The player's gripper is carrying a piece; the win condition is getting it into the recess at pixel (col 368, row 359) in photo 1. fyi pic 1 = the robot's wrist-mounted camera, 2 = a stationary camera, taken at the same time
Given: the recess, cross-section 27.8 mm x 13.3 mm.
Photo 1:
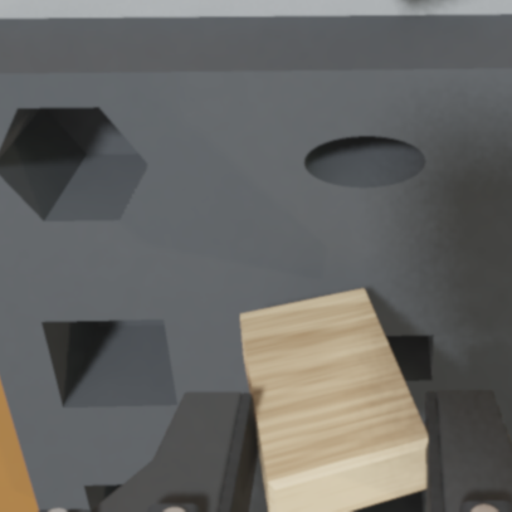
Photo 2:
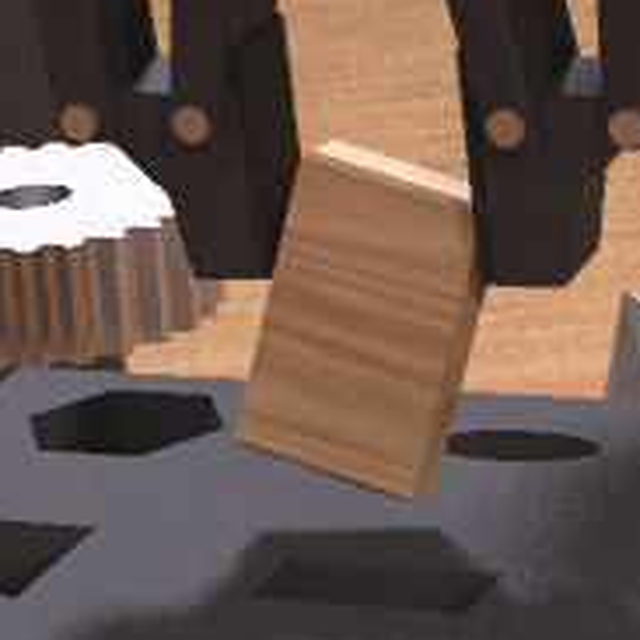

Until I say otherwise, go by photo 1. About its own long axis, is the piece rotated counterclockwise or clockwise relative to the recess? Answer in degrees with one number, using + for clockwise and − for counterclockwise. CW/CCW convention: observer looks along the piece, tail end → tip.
0
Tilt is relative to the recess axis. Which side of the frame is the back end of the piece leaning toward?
Right
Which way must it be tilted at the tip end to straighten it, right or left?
right
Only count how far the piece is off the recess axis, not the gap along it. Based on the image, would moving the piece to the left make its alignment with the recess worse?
Yes
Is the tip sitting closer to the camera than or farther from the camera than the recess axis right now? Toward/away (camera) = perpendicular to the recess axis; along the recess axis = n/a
closer
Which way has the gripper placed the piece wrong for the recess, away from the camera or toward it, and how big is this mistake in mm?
Toward the camera, 18 mm.
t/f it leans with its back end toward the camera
true
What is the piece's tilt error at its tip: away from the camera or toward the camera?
The tip is off by 8° away from the camera.
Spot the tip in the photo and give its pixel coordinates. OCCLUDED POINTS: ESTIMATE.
[303, 318]
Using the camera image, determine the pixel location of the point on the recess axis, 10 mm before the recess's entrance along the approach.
[367, 399]
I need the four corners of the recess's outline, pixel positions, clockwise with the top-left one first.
[301, 337], [433, 334], [432, 380], [304, 383]
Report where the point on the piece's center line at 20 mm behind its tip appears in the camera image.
[325, 394]
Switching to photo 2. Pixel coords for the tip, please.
[334, 466]
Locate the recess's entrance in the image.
[375, 585]
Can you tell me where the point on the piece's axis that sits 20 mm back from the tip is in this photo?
[370, 316]
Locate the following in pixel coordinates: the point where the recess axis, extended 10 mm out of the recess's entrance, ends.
[369, 507]
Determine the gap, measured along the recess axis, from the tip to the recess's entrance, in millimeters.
7
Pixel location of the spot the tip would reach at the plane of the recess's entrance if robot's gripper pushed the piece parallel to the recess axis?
[338, 523]
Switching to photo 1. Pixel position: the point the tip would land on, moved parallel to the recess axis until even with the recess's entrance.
[307, 290]
